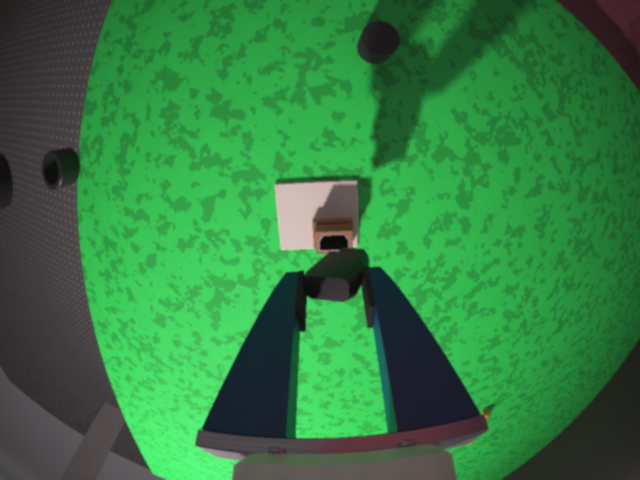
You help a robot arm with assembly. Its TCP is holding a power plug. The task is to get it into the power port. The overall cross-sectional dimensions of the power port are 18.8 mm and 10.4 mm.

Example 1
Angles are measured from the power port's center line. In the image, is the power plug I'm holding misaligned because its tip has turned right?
Yes

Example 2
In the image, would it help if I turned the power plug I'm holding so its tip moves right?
No

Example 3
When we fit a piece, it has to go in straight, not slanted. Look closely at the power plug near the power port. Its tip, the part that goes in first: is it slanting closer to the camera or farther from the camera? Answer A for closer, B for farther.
B

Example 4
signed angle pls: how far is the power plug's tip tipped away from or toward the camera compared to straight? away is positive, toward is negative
+11.0°

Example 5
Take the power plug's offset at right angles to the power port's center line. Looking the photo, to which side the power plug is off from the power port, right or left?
Right

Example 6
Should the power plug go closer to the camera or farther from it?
Closer

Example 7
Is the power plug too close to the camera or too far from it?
Too far

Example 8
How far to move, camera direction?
3 mm toward the camera.
